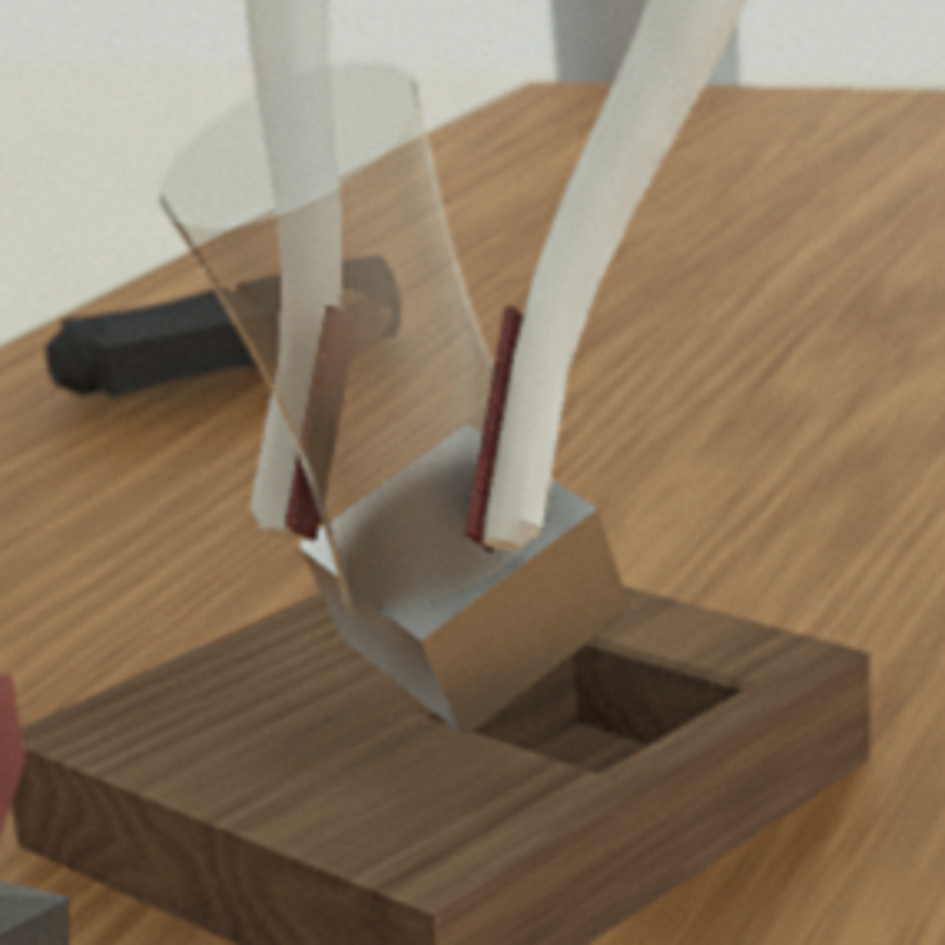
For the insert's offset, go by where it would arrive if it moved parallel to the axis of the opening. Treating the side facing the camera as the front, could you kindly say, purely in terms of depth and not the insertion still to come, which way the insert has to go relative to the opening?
Toward the back
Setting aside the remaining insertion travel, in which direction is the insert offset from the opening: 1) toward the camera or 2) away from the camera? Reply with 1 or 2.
1
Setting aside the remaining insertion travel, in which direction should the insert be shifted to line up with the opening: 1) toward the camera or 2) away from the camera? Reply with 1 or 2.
2
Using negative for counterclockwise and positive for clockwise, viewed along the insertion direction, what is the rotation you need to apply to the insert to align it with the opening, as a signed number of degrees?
-14°
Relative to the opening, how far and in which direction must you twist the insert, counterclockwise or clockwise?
Twist it 14° counterclockwise.
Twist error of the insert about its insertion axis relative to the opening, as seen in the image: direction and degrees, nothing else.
clockwise 14°
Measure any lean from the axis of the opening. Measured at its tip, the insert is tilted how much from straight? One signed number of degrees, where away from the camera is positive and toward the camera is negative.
+20°
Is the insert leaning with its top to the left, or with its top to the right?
Top to the left
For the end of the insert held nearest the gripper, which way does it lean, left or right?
left
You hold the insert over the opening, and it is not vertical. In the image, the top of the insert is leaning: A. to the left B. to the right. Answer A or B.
A
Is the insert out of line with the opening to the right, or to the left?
left
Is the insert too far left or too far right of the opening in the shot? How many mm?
Left, 10 mm
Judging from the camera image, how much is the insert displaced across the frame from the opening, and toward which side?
10 mm toward the left
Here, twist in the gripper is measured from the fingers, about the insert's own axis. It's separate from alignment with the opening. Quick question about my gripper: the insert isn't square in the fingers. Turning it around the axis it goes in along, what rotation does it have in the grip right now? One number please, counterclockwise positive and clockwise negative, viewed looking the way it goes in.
-32°
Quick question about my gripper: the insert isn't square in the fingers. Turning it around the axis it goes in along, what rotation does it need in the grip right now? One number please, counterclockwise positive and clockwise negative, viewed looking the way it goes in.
32°
